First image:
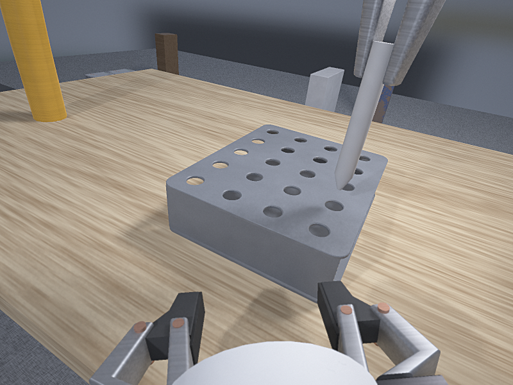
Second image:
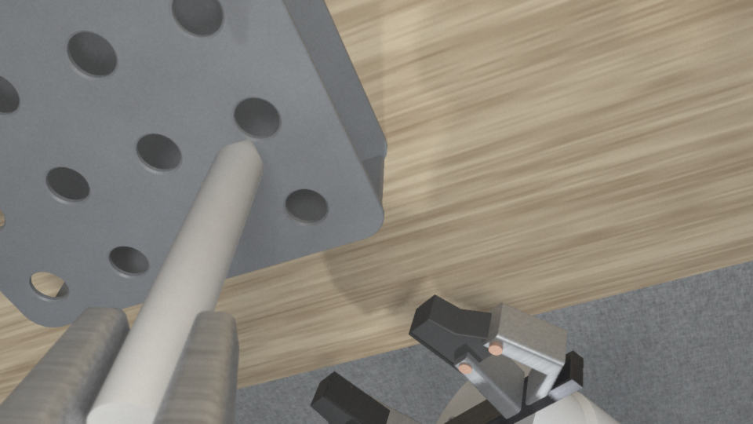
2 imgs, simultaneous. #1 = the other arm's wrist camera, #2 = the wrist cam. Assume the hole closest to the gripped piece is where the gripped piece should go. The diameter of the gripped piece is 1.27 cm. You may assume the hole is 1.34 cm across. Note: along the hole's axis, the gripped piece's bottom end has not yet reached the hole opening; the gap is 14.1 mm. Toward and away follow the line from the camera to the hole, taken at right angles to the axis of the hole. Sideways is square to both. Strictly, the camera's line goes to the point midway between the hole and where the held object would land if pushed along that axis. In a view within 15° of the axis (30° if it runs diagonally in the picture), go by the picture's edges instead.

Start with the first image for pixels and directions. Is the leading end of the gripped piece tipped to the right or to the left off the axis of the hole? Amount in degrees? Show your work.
Leading end at (339, 189)
50 mm back along its center line: (361, 119)
If it were straight, that would be at (359, 120)
The difference has a component of 1.8 px to the right
At about 1.69 px/mm, that's 1.8 / 1.69 = 1.1 mm
Its rear end leans asin(1.1 / 50) = 1° that way, so its leading end points to the left
=> 1° left
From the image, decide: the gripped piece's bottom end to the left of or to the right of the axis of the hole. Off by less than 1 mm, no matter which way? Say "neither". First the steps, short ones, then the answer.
Leading end at (339, 189), hole at (333, 205)
Gap along the axis ≈ 14.1 mm
Pushed straight in, it lands at (334, 205)
Its miss has a component of 0.4 px to the right
Scale that way ≈ 1.42 px/mm
Offset = 0.4 / 1.42 = 0.3 mm
=> neither
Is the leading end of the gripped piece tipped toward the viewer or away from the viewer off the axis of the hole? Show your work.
Leading end at (339, 189)
50 mm back along its center line: (361, 119)
If it were straight, that would be at (359, 120)
The difference has a component of 0.9 px away from the viewer
At about 0.47 px/mm, that's 0.9 / 0.47 = 1.9 mm
Its rear end leans asin(1.9 / 50) = 2° that way, so its leading end points toward the viewer
=> Toward
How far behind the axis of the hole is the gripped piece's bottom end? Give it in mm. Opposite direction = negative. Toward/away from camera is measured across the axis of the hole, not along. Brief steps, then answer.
The first image: leading end at (339, 189), hole at (333, 205)
The second image: leading end at (247, 144), hole at (256, 119)
Let g be the gap along the axis, d the offset away from the first image's camera, and s the offset to the right in the first image
s ≈ 0.3 mm
In the first image it looks 11.9 mm out along the axis: 0.85 g + 0.53 d = 11.9
In the second image it looks 7.1 mm out along the axis: 0.52 g - 0.51 d - 0.69 s = 7.1
Solving: g = 14.0 mm, d = 0.0 mm
=> 0.0
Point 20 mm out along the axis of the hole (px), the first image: (340, 181)
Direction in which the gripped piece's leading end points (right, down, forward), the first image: [-0.13, 0.85, 0.51]
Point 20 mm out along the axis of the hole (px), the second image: (242, 156)
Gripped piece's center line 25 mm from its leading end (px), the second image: (227, 194)
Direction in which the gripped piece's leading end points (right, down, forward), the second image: [0.03, -0.55, 0.84]
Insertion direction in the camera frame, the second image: [0.03, -0.58, 0.81]
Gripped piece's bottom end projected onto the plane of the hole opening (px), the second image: (257, 119)
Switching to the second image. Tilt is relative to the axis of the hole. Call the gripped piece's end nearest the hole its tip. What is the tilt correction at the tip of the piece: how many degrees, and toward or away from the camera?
2° toward the camera
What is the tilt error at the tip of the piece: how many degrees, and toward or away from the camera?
2° away from the camera
